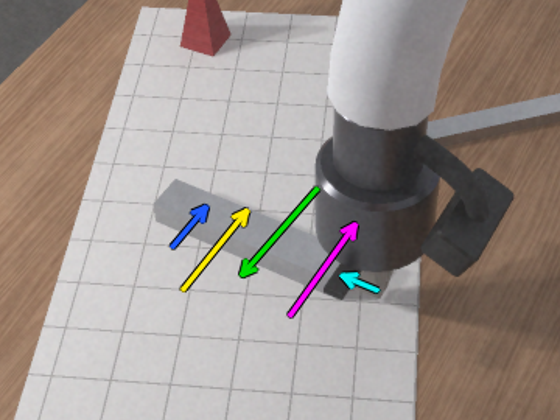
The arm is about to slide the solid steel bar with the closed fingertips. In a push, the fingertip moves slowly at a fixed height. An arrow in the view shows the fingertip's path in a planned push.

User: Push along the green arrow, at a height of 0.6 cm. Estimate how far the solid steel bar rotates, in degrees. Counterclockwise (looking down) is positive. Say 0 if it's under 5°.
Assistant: -33
